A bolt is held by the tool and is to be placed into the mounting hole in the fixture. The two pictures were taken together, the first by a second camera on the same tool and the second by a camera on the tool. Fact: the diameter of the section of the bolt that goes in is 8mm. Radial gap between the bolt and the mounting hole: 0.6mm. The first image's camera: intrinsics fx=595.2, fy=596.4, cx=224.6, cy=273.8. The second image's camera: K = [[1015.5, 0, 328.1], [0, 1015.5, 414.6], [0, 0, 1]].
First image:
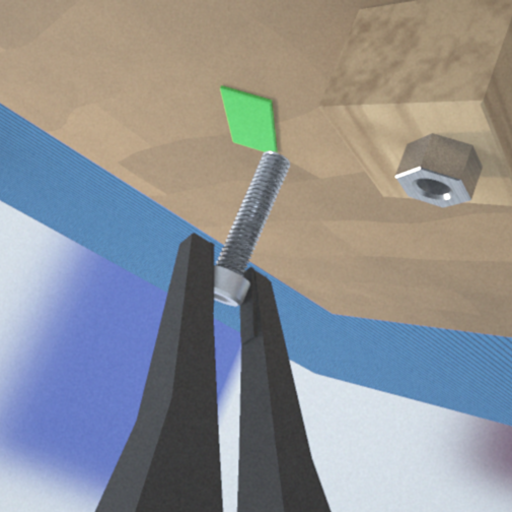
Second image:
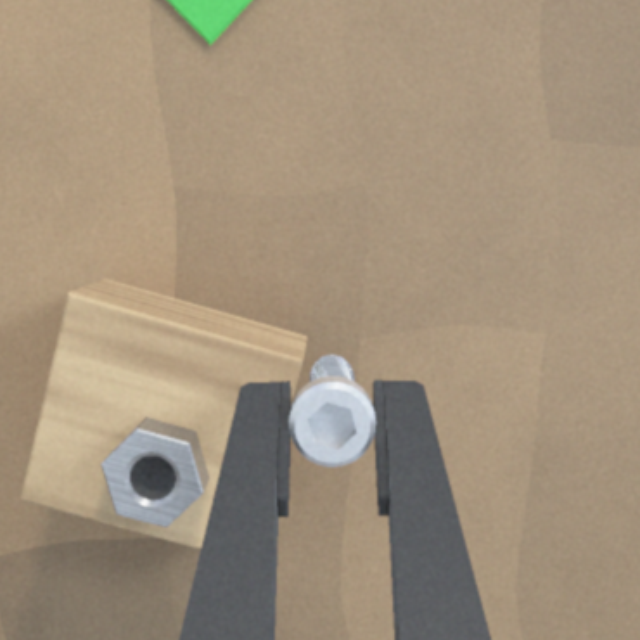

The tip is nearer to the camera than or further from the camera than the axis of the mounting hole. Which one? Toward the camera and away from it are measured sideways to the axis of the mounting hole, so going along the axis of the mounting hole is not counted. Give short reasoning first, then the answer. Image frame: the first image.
The first image: tip at [277, 158], mounting hole at [432, 189]
The second image: tip at [331, 376], mounting hole at [151, 479]
Let g be the gap along the axis, d the offset away from the first image's camera, and s the offset to the right in the first image
s ≈ -40.9 mm
In the first image it looks 3.4 mm out along the axis: 0.89 g + 0.44 d + 0.06 s = 3.4
In the second image it looks 17.6 mm across the axis (right is positive): -0.95 d - 0.31 s = 17.6
Solving: g = 9.1 mm, d = -5.2 mm
Answer: Nearer
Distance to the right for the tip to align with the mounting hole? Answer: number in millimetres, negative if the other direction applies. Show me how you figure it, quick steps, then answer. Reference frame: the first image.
Tip at [277, 158], mounting hole at [432, 189]
Gap along the axis ≈ 9.2 mm
Pushed straight in, it lands at [289, 129]
Its miss has a component of 154.6 px to the left
Scale that way ≈ 3.78 px/mm
Offset = 154.6 / 3.78 = 40.9 mm
Answer: +40.9
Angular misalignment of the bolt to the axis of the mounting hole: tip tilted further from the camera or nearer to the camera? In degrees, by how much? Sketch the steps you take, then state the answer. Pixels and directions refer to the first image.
If it were straight, the bolt would be seen about 65° from end-on
It's seen about 65° from end-on
Its back end leans 65 - 65 = 0°
Answer: 0°
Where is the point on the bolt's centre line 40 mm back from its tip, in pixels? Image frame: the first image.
[218, 295]
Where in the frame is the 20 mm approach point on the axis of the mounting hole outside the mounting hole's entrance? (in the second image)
[132, 510]
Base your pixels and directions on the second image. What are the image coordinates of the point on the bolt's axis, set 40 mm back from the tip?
[332, 425]
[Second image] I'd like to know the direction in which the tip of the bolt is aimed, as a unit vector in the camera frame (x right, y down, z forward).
[0.00, -0.21, 0.98]
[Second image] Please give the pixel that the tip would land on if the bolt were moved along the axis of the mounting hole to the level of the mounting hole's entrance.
[331, 367]
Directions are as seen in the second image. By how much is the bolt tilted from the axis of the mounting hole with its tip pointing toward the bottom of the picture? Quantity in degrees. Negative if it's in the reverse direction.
0
